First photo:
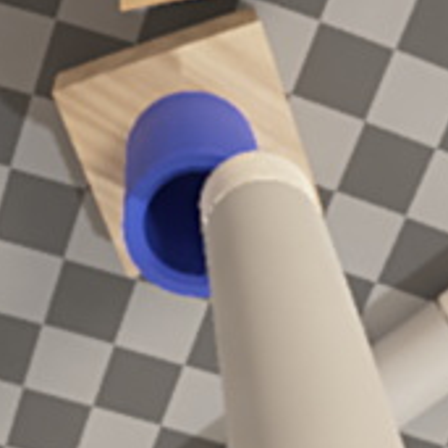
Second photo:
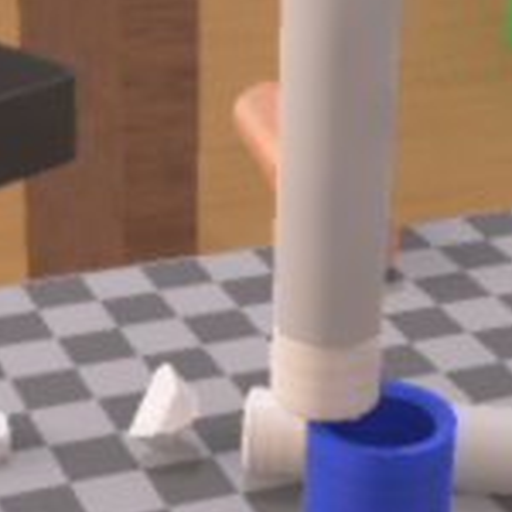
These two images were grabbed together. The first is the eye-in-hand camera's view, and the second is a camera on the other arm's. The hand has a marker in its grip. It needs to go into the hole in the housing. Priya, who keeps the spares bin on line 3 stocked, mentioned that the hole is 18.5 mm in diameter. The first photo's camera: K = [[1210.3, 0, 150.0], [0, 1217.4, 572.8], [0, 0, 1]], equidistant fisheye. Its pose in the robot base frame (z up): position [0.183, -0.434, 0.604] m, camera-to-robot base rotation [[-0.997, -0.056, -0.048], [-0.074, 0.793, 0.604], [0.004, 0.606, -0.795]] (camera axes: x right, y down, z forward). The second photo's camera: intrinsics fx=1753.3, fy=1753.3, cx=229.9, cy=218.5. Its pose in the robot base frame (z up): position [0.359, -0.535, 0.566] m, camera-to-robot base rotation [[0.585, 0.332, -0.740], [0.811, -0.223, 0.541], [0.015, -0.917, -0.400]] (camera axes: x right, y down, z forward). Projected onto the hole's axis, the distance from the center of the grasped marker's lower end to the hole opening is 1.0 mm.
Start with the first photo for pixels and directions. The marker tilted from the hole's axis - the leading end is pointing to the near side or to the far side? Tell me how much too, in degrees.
0°
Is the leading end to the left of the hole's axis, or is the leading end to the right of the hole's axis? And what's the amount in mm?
9.7 mm right
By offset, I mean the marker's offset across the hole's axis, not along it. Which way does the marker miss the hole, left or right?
right
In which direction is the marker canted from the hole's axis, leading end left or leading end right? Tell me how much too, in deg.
0°
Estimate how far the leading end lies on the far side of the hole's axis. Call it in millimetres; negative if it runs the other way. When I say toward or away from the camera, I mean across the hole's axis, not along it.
-2.9
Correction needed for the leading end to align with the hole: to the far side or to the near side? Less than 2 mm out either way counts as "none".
Far side
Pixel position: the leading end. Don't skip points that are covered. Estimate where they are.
(257, 203)
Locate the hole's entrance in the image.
(200, 227)
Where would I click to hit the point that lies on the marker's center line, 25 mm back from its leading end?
(271, 263)
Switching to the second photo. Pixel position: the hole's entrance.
(381, 415)
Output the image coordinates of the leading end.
(324, 398)
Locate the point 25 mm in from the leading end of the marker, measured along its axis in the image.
(329, 263)
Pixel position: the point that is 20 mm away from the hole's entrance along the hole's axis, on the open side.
(387, 308)
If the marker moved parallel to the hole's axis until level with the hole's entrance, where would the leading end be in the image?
(324, 403)
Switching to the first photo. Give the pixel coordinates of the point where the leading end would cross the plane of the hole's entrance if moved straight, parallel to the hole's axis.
(256, 200)
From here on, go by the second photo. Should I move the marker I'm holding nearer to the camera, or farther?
I should move it nearer.
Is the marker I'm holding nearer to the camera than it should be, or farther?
It's farther than it should be.
